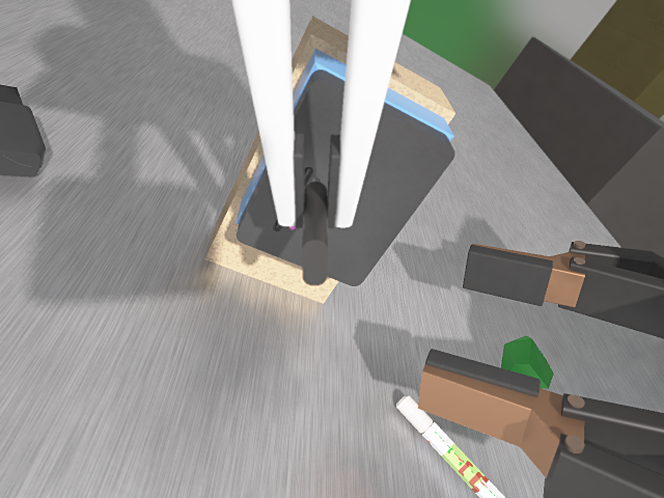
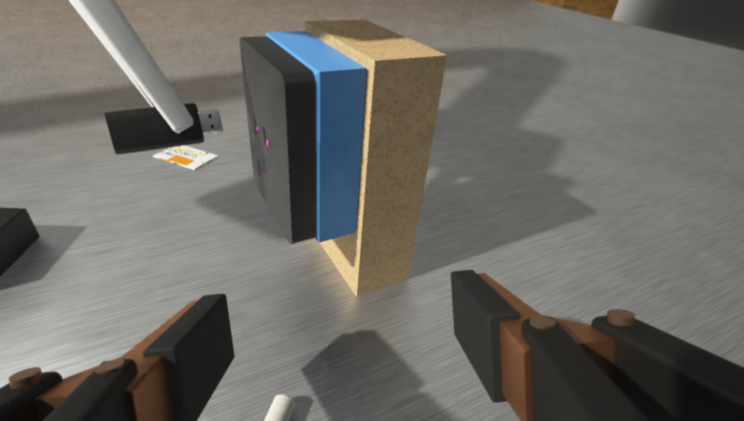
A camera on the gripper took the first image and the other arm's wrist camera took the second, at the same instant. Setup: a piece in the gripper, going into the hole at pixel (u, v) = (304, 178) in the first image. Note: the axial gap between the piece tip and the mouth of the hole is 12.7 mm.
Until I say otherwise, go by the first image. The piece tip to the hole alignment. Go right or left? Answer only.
Left
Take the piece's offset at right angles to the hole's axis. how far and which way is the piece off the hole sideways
3.4 mm right
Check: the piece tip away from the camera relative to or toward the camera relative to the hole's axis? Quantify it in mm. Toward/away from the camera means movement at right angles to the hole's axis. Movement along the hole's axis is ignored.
3.2 mm toward
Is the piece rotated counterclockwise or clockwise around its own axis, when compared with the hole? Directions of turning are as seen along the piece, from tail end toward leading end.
Counterclockwise
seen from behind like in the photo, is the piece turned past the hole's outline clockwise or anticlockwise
anticlockwise
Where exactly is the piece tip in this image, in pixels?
(315, 190)
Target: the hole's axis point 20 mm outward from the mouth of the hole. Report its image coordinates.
(302, 212)
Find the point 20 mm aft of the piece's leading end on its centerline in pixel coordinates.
(315, 229)
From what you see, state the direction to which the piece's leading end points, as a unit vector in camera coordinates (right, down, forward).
[-0.02, -0.60, 0.80]
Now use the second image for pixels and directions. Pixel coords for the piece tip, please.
(220, 120)
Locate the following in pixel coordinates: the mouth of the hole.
(255, 125)
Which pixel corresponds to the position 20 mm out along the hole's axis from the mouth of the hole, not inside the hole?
(199, 132)
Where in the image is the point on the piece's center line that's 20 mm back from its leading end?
(159, 127)
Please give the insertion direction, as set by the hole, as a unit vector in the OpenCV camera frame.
[0.87, -0.22, 0.44]
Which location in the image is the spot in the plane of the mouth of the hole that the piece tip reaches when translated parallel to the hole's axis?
(255, 116)
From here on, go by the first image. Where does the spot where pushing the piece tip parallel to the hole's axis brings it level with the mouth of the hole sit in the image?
(316, 169)
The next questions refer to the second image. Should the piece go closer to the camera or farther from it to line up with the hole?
Farther
